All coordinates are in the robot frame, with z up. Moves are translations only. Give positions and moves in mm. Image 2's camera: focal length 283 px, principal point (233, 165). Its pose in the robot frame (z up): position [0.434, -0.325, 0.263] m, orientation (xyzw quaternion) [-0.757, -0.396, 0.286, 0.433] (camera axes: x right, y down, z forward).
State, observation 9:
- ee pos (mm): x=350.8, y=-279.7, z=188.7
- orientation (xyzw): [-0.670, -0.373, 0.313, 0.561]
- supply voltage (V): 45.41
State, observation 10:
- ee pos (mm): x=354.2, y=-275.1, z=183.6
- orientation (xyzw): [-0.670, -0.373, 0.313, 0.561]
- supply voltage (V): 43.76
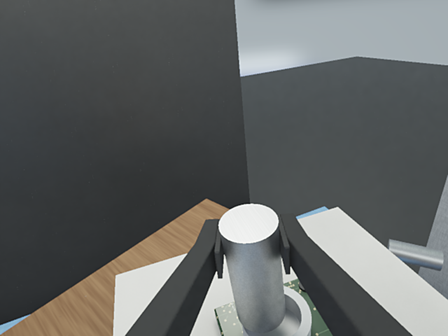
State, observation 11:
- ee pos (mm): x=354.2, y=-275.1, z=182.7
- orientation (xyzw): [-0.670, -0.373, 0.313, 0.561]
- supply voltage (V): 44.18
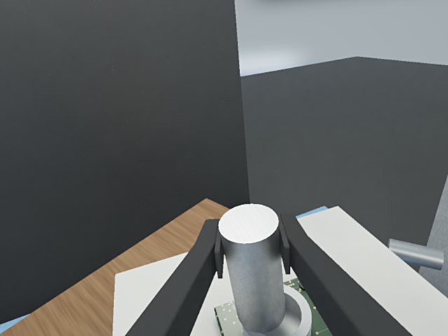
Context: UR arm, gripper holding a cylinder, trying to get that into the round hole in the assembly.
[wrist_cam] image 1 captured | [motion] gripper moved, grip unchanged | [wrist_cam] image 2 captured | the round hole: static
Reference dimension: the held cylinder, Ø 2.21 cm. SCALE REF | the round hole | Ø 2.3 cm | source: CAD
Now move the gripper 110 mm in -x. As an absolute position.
x=244.2, y=-275.1, z=182.7
